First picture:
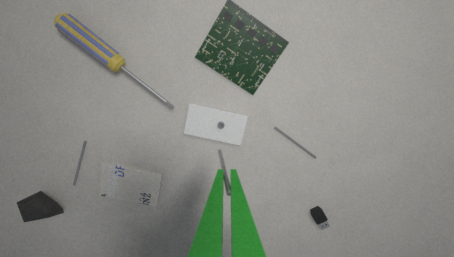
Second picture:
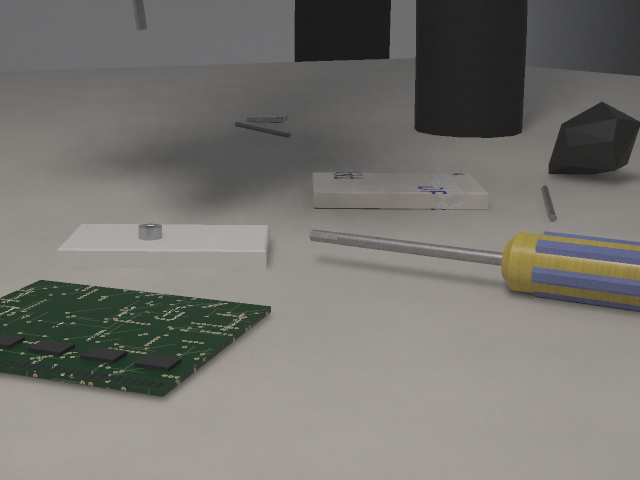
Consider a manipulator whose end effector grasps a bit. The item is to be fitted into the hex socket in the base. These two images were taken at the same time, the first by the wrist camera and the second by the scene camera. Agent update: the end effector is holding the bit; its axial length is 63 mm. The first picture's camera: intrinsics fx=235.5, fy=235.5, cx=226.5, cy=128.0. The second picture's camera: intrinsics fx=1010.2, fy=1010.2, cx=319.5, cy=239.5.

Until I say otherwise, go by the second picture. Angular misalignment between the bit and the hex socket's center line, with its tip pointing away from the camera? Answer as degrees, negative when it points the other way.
1
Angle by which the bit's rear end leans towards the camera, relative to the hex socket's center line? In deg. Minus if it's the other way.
1
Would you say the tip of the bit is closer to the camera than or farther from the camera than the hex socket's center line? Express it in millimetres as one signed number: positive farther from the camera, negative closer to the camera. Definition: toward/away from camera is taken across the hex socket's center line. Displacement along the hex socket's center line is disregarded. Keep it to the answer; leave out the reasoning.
1.2
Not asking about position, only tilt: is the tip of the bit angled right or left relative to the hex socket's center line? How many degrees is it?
Right, 7°
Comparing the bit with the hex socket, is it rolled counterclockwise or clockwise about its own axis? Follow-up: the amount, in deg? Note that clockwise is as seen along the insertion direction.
Hard to tell from this view: probably between 8° clockwise and 38° counterclockwise. A closer look or another angle would help.
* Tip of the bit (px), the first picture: (219, 150)
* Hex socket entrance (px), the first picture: (220, 125)
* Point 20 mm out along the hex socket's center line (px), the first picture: (220, 131)
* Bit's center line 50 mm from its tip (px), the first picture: (226, 182)
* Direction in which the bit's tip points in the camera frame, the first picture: [-0.12, -0.31, 0.94]
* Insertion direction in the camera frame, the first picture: [0.00, -0.32, 0.95]
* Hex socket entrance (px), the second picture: (150, 226)
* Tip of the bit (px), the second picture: (142, 29)
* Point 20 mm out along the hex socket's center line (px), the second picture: (148, 166)
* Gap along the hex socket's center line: 63.4 mm
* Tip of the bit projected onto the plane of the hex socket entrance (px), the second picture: (147, 225)
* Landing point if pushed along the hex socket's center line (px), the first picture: (221, 126)
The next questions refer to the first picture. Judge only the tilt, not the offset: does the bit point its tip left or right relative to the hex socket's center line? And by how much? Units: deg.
Left, 7°
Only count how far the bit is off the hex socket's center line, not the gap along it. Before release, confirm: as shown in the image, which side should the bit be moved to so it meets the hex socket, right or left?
Left
